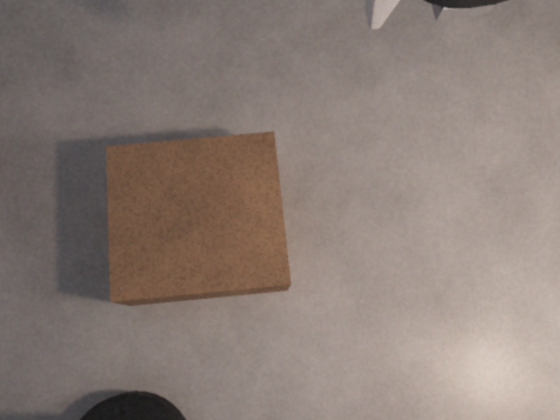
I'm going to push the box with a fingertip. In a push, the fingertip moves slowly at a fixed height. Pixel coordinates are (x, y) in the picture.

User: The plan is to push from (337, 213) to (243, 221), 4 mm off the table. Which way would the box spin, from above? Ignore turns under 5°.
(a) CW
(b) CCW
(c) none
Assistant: c

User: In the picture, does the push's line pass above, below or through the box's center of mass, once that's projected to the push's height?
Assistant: Through it
